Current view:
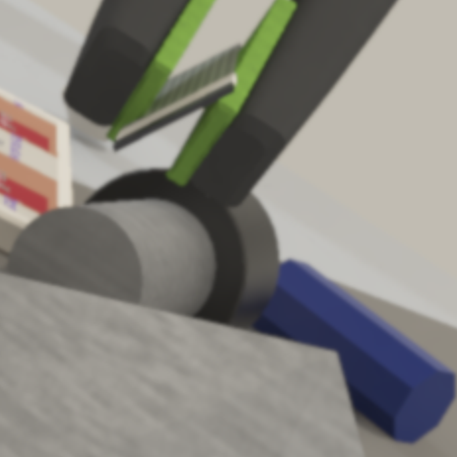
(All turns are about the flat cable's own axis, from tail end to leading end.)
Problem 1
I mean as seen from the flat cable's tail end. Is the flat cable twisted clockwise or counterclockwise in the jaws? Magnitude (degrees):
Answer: counterclockwise, 30.2 deg

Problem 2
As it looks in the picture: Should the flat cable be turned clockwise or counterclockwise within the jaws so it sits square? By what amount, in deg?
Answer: counterclockwise, 30.2 deg
